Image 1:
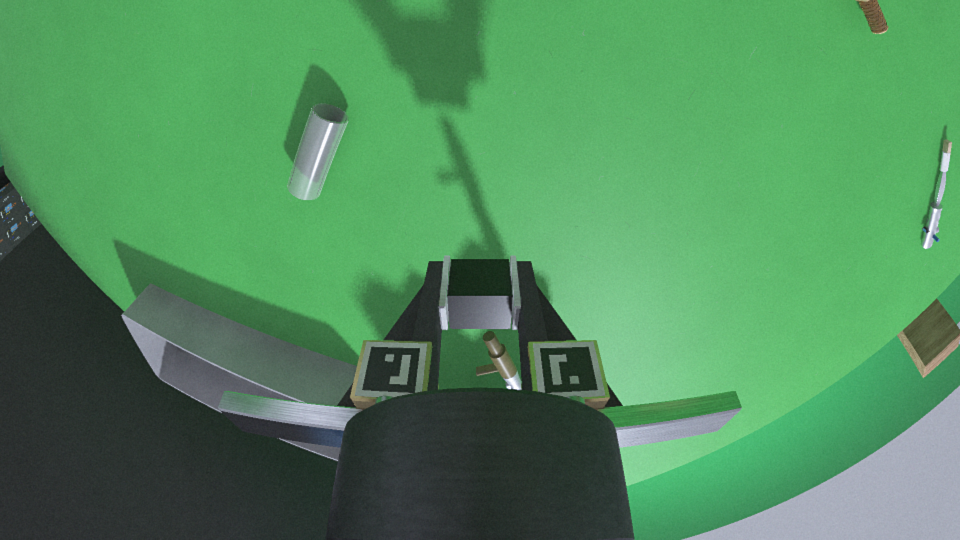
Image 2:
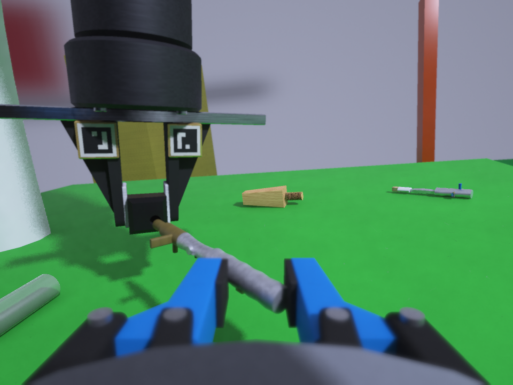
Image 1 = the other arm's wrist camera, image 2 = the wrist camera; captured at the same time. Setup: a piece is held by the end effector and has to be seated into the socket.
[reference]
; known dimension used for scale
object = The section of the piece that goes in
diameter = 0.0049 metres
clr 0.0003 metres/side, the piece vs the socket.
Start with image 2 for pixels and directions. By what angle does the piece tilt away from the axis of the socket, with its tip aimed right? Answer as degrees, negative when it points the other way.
-20

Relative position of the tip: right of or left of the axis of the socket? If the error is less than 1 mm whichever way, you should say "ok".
ok

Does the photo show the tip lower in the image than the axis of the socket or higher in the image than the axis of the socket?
Higher

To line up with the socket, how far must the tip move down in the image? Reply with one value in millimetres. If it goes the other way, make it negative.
1

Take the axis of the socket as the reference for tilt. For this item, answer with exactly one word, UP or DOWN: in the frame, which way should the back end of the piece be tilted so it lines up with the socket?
UP

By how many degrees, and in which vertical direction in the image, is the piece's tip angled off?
5° up

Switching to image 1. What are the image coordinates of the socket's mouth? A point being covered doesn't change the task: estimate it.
(489, 308)

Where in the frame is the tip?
(488, 336)

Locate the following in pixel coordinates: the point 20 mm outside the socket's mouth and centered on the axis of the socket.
(488, 347)

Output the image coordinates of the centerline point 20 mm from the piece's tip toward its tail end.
(504, 364)

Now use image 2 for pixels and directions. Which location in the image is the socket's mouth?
(155, 220)

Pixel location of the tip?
(157, 224)

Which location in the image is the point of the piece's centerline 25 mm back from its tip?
(183, 240)

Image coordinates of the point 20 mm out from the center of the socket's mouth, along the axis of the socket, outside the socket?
(158, 230)

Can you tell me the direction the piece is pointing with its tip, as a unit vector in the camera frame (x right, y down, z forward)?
[-0.67, -0.20, 0.71]

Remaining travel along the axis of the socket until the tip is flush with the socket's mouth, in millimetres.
13 mm

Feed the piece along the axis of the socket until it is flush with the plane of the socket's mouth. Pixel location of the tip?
(155, 218)

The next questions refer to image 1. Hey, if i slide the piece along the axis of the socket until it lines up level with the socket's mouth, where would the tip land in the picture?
(489, 310)
